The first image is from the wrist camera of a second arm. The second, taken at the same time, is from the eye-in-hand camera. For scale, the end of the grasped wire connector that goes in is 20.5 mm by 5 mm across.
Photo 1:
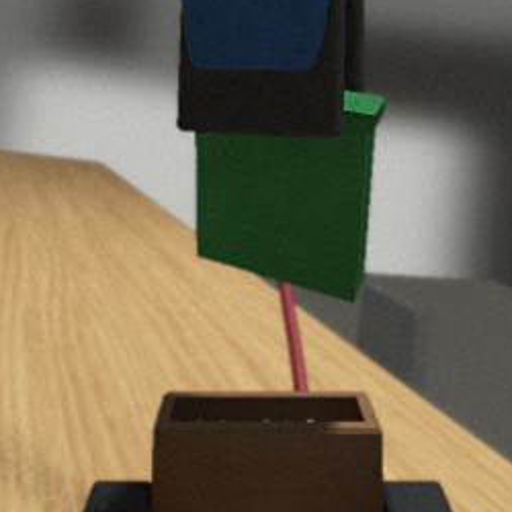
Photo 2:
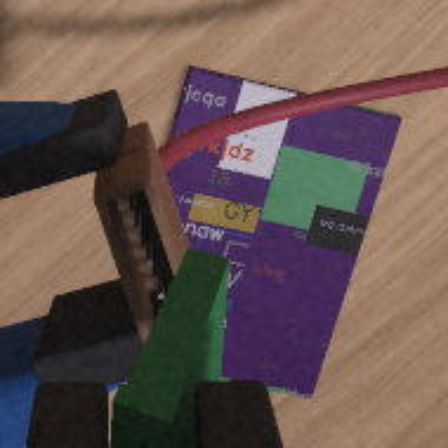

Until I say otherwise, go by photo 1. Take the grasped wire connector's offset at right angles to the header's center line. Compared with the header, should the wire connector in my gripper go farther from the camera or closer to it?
It should go closer to the camera.
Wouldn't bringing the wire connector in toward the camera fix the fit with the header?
Yes
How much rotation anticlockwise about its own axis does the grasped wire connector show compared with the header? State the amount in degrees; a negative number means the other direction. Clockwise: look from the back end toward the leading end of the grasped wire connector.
-24
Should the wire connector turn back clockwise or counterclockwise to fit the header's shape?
counterclockwise
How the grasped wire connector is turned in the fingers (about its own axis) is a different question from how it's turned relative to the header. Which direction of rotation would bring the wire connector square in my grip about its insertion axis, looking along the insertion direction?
Counterclockwise
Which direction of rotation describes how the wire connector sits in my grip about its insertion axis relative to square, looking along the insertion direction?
Clockwise
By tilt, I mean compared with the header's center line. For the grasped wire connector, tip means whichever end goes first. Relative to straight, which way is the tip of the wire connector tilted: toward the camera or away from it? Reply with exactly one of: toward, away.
away
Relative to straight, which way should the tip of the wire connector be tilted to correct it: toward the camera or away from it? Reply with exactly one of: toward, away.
toward
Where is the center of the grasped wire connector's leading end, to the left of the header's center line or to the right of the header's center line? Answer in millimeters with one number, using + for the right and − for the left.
1.5
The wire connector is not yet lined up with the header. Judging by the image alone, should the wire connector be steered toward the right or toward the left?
Toward the left
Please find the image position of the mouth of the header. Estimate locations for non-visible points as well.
(266, 408)
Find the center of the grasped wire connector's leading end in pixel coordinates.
(278, 268)
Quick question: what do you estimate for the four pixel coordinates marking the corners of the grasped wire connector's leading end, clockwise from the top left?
(214, 237), (364, 279), (354, 305), (196, 258)
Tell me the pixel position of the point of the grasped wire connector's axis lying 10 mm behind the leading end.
(280, 197)
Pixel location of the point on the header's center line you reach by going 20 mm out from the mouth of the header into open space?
(265, 225)
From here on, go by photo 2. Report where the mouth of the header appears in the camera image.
(149, 268)
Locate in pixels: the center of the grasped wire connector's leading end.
(203, 328)
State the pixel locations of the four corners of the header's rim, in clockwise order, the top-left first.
(105, 202), (144, 189), (194, 334), (155, 348)
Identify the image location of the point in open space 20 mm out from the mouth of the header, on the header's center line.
(155, 366)
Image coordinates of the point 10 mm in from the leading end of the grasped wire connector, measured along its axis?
(179, 395)
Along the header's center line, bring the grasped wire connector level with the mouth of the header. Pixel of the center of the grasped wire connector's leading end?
(193, 266)
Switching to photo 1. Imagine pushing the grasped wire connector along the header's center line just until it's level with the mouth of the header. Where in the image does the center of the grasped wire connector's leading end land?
(279, 384)
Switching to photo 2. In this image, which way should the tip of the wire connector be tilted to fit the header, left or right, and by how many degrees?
Left, 22 degrees
